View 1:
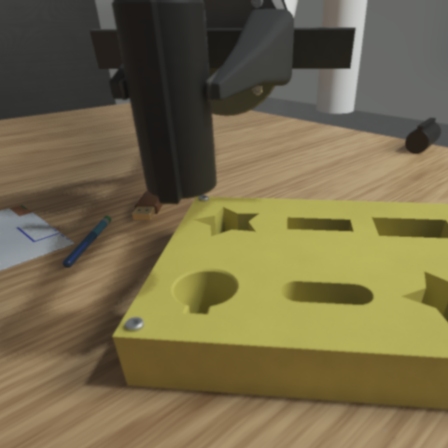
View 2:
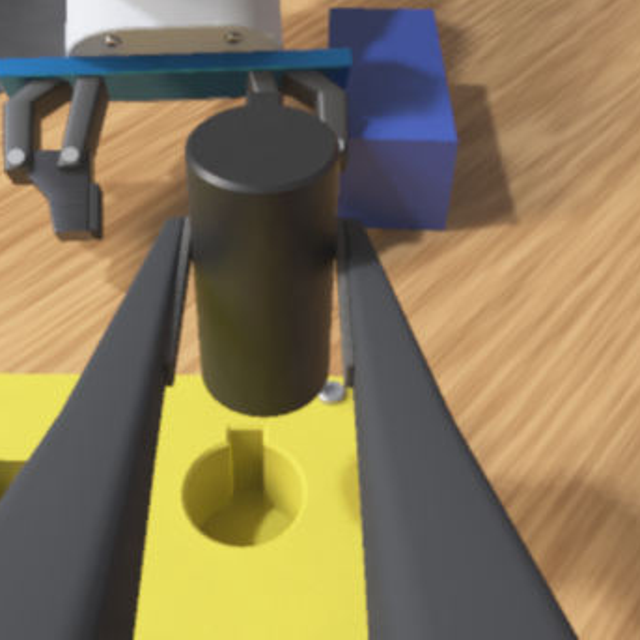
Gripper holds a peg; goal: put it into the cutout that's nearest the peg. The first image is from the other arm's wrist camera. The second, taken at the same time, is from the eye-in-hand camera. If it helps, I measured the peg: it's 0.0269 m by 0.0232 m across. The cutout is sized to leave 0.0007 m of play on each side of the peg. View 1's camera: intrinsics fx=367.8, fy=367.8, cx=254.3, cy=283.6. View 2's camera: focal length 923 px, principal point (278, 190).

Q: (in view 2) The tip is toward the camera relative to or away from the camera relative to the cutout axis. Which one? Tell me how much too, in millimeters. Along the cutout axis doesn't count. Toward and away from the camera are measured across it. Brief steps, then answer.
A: View 2: tip at (265, 369), cutout at (244, 490)
View 1: tip at (182, 186), cutout at (205, 286)
Let g be the gap along the axis, d the offset away from view 2's camera, and s the offset to the right in view 2
s ≈ 4.6 mm
In view 2 it looks 20.5 mm out along the axis: 0.56 g + 0.83 d - 0.02 s = 20.5
In view 1 it looks 33.9 mm out along the axis: 0.82 g - 0.56 d + 0.12 s = 33.9
Solving: g = 39.4 mm, d = -1.8 mm
Answer: Toward, 1.8 mm

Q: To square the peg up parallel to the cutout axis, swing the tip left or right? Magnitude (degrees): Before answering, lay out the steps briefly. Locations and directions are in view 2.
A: Tip at (265, 369)
30 mm back along its center line: (263, 241)
If it were straight, that would be at (263, 244)
The difference has a component of 0.0 px left
At about 6.24 px/mm, that's 0.0 / 6.24 = 0.0 mm
Its top leans asin(0.0 / 30) = 0° that way
Answer: 0°

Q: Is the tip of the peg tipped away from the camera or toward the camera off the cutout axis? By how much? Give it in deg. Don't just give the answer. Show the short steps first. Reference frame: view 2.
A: If it were straight, the peg would be seen about 41° from end-on
It's seen about 42° from end-on
Its top leans 42 - 41 = 1° away from the camera, so its tip points toward the camera
Answer: Toward, 1°
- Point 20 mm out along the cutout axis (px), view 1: (200, 240)
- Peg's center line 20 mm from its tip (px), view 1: (174, 122)
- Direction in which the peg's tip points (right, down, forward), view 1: [0.01, 0.81, 0.59]
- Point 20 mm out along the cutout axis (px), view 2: (241, 429)
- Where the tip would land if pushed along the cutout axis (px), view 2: (266, 496)
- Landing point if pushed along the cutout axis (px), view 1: (194, 283)
